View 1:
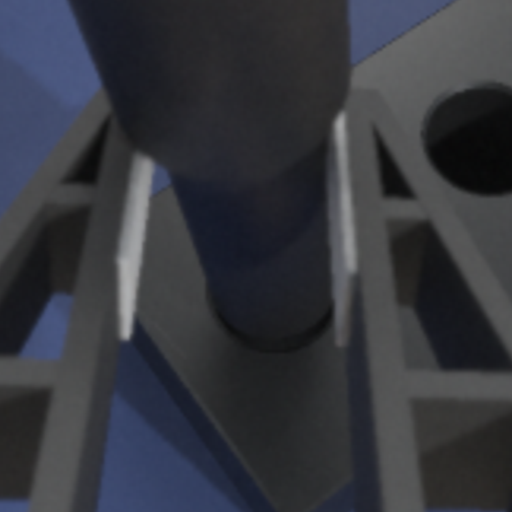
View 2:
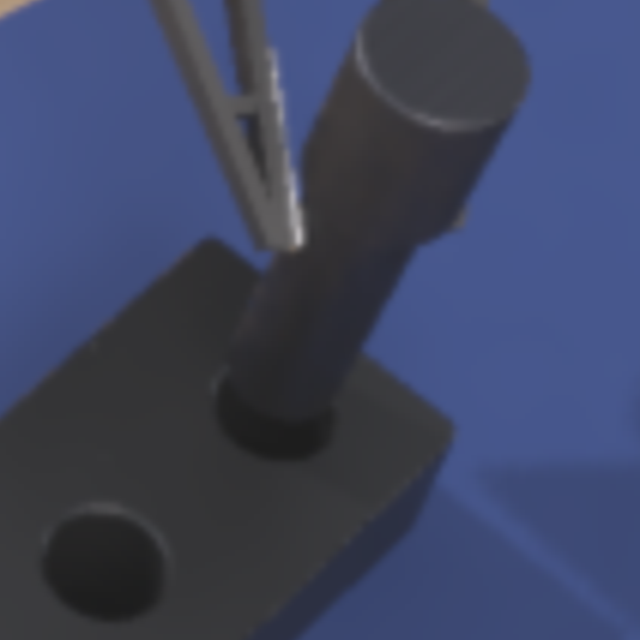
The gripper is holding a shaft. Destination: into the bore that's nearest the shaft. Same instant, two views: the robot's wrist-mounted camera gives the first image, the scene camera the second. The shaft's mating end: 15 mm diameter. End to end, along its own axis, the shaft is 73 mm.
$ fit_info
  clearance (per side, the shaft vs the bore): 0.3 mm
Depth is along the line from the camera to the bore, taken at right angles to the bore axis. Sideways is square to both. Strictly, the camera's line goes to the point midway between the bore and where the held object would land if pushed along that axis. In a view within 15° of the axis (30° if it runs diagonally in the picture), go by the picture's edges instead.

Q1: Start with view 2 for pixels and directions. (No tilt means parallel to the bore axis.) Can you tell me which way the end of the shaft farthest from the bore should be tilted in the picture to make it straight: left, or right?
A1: Left
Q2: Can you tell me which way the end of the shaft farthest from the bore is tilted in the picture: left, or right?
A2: Right
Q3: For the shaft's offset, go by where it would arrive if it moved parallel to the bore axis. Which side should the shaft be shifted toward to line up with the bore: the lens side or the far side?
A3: the lens side
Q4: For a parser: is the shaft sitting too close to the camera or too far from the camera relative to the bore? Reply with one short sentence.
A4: It is too far from the camera.
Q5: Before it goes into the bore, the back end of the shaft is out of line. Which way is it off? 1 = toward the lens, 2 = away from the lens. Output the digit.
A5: 2
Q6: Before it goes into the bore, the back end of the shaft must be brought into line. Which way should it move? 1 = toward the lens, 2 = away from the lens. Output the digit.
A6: 1
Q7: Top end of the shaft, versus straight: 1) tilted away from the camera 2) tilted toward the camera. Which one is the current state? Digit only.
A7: 1
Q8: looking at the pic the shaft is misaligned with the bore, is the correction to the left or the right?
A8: to the right
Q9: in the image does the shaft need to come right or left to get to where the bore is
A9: right
